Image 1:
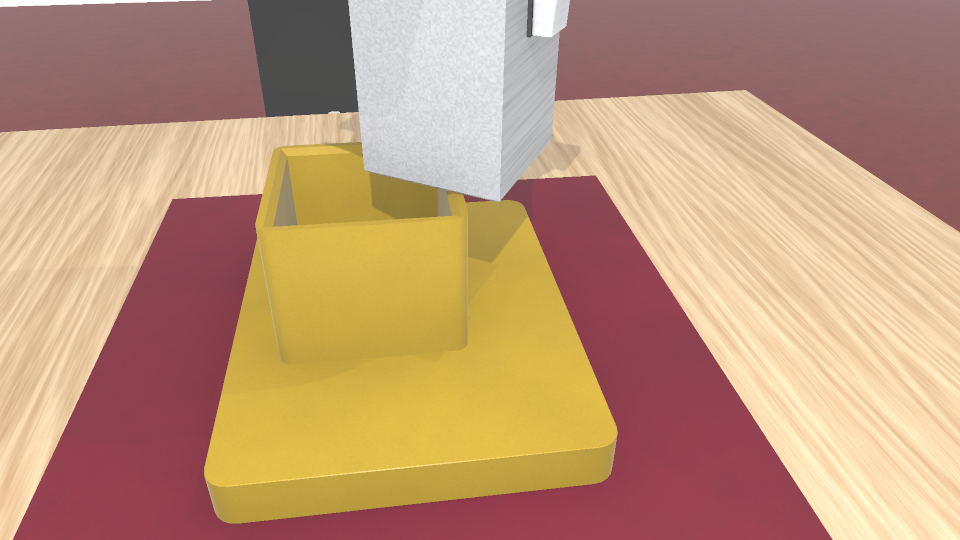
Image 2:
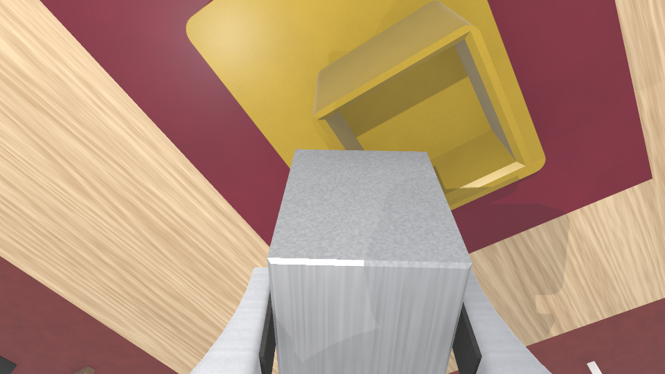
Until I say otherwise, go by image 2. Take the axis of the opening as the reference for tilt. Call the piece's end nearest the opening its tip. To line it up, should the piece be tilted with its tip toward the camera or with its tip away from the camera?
Tilt it 3° with its tip toward the camera.
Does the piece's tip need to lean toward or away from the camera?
It needs to lean toward the camera.
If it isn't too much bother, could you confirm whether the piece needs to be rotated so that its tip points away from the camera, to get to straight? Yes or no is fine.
No
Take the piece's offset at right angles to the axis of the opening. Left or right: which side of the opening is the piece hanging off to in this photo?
left
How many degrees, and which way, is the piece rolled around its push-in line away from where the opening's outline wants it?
32° clockwise.
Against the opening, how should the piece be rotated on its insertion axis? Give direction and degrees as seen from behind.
Anticlockwise 32°
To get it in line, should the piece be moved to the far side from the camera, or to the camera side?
To the camera side, 18 mm.
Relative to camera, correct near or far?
Near
